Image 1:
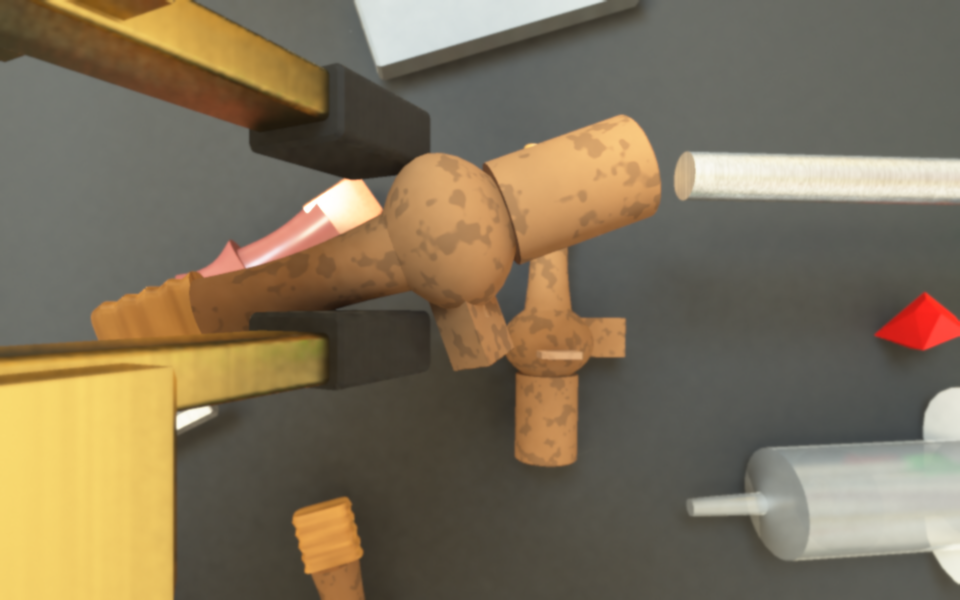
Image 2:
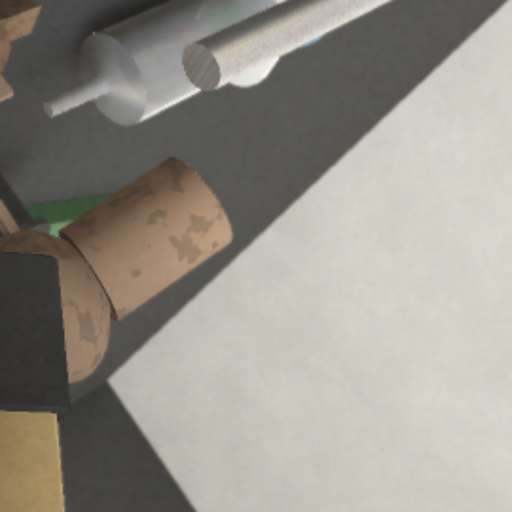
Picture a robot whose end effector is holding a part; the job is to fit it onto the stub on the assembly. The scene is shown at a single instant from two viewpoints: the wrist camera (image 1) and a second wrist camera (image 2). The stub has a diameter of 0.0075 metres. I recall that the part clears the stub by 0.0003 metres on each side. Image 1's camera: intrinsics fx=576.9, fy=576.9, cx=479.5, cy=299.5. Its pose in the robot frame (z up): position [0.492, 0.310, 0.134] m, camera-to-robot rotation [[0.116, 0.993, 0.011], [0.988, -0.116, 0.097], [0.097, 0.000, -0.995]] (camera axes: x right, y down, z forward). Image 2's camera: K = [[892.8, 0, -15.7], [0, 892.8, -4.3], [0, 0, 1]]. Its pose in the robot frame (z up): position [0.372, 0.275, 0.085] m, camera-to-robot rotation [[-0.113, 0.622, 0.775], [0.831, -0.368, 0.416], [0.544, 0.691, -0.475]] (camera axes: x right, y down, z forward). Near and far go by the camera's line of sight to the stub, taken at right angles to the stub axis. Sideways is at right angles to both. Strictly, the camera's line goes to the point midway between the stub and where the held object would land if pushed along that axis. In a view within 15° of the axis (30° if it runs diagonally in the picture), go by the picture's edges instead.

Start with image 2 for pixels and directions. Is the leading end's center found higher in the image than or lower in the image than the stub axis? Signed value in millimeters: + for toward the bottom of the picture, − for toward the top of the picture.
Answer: 15.9
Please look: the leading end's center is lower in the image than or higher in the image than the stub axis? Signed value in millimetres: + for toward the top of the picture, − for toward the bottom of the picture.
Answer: -15.9
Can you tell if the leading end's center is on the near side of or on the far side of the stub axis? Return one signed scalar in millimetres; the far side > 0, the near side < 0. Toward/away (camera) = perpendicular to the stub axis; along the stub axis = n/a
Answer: -2.4
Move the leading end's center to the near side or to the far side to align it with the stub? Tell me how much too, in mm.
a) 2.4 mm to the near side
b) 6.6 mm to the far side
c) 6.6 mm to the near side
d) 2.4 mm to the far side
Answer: d
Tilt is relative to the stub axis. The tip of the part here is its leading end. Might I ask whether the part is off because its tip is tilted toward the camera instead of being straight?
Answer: Yes
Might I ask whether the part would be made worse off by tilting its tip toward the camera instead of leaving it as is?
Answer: Yes
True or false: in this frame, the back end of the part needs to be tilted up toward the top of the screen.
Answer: True
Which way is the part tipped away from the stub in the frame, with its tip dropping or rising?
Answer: rising
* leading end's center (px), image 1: (635, 166)
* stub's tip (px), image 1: (684, 176)
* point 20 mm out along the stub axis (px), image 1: (560, 173)
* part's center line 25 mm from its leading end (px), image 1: (452, 232)
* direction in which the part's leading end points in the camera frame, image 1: [0.94, -0.35, 0.07]
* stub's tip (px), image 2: (200, 67)
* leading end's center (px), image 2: (199, 198)
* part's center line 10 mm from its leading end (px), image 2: (139, 239)
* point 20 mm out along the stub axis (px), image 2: (100, 115)
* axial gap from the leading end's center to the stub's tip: 14.0 mm
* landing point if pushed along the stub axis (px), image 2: (267, 158)
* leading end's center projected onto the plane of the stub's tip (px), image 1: (739, 168)
